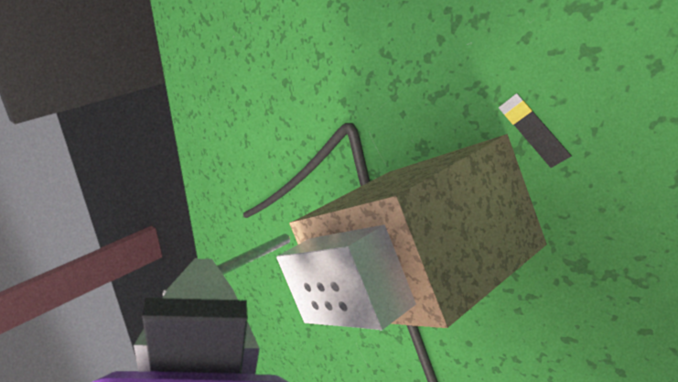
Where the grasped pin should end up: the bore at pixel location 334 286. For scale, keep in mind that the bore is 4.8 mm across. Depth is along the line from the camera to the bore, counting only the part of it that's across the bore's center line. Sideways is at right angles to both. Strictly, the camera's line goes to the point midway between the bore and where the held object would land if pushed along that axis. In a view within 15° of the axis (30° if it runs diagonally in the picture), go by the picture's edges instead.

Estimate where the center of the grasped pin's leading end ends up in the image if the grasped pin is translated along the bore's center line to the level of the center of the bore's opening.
(298, 231)
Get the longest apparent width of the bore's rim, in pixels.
12 px
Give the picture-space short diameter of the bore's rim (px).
7 px
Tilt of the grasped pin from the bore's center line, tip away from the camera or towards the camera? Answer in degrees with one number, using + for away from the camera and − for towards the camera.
-1
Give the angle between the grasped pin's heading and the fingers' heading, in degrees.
55°
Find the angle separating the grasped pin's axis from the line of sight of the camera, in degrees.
56°
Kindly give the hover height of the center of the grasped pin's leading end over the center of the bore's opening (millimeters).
6.4 mm
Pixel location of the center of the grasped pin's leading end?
(287, 237)
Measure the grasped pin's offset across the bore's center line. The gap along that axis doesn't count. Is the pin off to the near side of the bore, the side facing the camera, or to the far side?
far
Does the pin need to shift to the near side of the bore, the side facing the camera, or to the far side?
near
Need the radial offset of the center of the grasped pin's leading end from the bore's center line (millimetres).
27.5 mm
